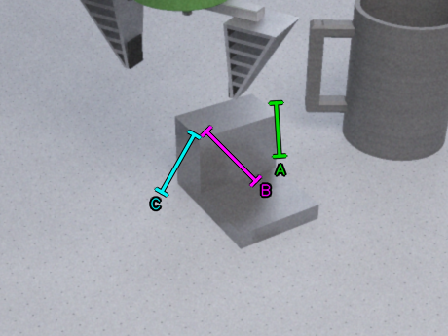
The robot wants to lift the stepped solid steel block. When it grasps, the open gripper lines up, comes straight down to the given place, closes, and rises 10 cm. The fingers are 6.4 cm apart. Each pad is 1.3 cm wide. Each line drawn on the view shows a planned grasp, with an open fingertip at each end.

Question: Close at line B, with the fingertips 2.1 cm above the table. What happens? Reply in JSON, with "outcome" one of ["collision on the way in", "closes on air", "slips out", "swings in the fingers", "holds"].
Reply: {"outcome": "holds"}
